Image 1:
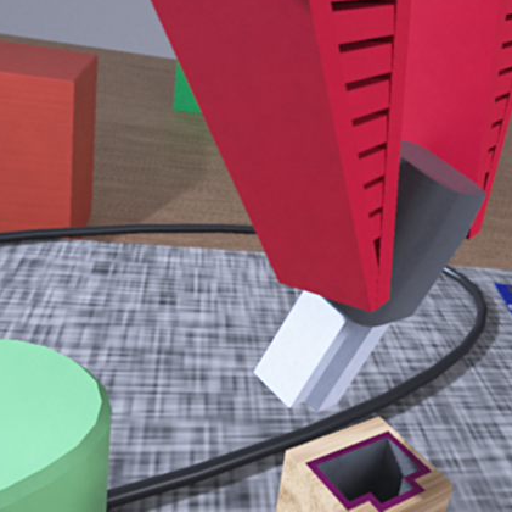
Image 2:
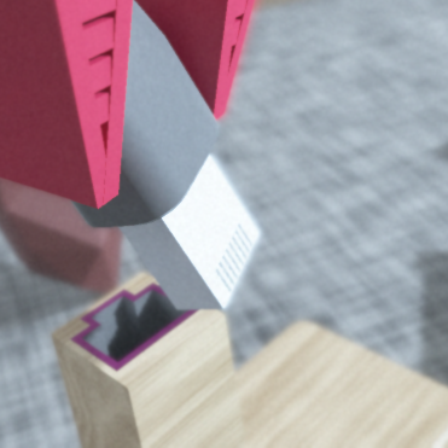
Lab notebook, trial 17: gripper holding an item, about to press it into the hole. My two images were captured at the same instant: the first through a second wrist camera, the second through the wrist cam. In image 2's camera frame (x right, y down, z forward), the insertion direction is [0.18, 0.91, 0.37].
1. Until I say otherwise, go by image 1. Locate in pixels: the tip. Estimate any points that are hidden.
(297, 380)
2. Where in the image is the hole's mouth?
(369, 467)
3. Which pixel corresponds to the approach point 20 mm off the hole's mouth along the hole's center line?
(398, 335)
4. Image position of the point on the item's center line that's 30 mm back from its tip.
(417, 192)
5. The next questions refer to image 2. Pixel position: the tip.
(220, 272)
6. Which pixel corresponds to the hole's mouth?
(136, 323)
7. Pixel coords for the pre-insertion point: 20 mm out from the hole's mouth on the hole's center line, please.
(106, 185)
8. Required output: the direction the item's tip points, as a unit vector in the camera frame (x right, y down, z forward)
[0.52, 0.78, 0.36]
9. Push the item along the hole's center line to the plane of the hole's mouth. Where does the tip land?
(229, 331)
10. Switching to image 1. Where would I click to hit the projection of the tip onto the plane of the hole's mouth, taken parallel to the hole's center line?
(288, 434)
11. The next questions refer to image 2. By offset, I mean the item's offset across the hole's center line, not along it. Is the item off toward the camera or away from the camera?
toward the camera
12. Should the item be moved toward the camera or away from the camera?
away from the camera
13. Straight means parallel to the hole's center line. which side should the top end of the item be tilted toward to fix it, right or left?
right
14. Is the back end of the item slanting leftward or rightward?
It slants leftward.
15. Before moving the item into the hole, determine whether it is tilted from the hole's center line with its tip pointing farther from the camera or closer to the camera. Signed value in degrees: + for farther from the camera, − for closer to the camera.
1
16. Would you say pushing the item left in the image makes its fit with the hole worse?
No
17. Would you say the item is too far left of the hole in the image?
No
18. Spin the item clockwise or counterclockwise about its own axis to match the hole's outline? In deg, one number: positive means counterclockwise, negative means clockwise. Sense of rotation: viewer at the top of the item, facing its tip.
-18
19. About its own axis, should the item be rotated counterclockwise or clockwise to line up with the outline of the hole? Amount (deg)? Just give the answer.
Clockwise, 18 degrees
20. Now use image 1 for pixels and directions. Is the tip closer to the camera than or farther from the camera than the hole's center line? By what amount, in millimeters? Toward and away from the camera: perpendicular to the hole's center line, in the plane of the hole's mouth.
Farther, 3.6 mm
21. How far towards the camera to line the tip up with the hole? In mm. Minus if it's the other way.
3.6
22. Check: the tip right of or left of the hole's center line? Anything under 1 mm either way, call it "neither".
Left
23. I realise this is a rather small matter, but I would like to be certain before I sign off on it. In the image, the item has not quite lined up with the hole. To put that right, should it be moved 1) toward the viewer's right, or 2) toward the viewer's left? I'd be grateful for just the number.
1
